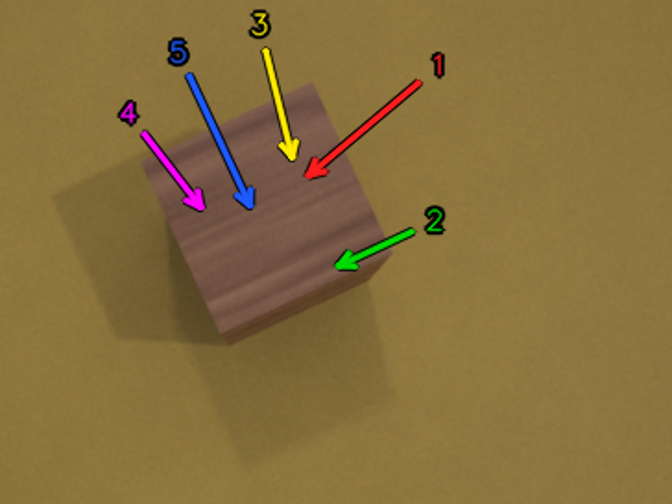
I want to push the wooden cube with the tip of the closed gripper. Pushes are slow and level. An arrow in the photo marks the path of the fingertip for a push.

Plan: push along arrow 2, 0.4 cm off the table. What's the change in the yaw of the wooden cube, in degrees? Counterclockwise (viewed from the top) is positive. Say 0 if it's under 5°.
-29
